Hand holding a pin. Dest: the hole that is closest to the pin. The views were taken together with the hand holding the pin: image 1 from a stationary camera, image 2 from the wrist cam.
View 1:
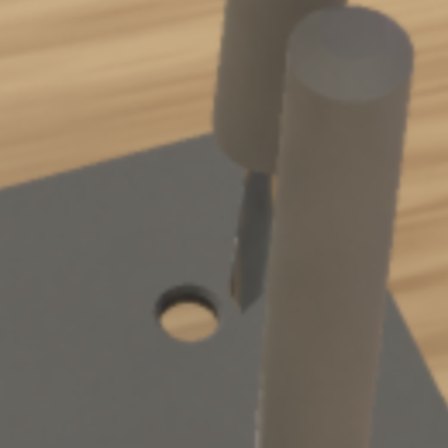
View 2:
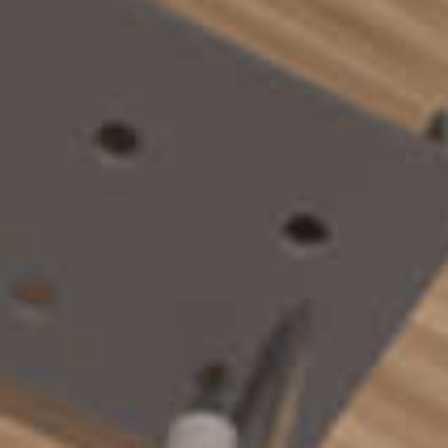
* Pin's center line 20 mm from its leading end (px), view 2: [275, 432]
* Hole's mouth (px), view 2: [304, 235]
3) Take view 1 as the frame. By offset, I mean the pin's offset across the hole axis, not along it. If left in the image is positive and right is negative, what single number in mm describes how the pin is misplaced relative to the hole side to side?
-4.3 mm
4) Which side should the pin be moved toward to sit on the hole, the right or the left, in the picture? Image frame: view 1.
left
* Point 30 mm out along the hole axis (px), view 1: [202, 79]
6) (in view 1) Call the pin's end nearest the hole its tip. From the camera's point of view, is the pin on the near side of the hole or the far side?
The near side.
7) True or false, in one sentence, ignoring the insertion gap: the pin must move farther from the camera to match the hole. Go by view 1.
True, it must move farther from the camera.
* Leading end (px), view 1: [242, 310]
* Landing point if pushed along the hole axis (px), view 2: [308, 272]
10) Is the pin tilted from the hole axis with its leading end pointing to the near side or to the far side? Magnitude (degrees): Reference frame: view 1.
Far side, 10 deg
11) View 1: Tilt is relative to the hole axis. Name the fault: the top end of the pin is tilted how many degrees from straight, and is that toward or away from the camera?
10 degrees toward the camera
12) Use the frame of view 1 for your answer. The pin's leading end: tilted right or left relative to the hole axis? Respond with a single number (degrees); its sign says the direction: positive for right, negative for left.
-2
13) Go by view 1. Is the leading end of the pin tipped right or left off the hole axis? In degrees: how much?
Left, 2 deg
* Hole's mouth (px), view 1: [189, 313]
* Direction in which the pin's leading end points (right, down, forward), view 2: [0.16, -0.51, 0.84]
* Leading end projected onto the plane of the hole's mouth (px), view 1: [240, 344]
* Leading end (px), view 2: [307, 295]
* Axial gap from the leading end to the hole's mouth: 4.5 mm
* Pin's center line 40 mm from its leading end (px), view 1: [277, 61]
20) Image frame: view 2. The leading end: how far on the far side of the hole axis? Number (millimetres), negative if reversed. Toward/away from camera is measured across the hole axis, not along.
5.0
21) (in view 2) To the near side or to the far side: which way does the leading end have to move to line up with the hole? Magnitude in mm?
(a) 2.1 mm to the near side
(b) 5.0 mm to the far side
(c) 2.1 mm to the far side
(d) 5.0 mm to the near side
d
